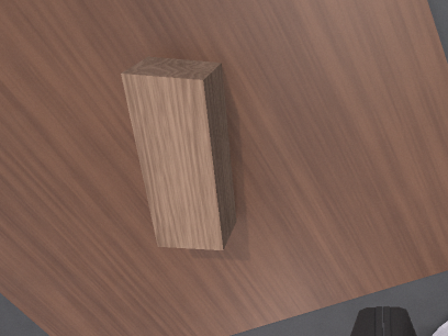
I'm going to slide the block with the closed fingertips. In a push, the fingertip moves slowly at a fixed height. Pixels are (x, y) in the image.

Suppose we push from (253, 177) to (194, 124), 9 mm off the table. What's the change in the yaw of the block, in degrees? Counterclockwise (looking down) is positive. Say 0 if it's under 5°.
18
